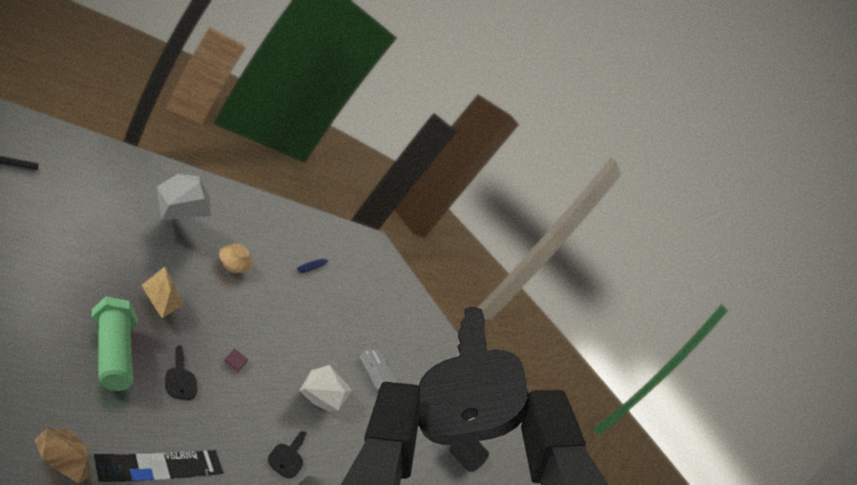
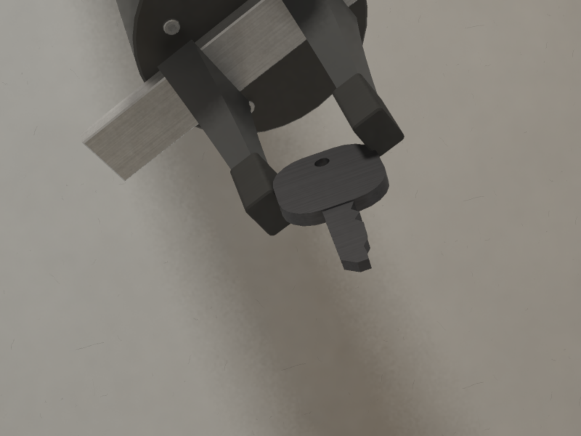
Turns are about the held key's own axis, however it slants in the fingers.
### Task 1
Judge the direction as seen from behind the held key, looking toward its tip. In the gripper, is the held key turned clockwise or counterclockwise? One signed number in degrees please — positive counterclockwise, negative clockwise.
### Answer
20

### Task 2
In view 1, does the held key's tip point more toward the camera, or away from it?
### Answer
Away
